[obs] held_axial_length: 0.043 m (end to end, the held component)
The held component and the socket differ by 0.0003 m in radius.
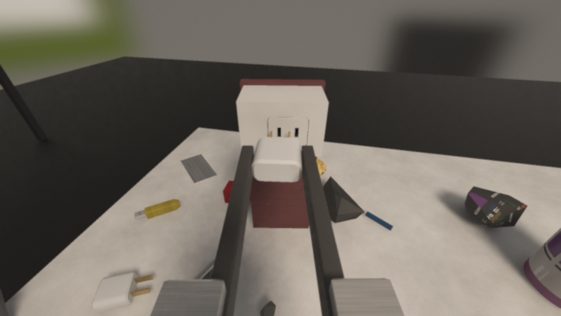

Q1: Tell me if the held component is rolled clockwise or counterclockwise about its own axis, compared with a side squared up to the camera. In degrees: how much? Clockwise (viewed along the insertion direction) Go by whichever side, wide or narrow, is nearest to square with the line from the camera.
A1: Counterclockwise, 5 degrees
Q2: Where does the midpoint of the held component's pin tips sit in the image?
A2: (280, 134)
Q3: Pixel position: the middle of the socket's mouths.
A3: (287, 132)
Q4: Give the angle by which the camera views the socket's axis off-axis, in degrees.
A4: 28 degrees
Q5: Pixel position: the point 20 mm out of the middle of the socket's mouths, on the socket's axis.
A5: (288, 147)
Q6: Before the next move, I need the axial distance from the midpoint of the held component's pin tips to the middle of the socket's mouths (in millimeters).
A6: 4.1 mm
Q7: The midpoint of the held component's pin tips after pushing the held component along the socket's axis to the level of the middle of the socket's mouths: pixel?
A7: (280, 132)
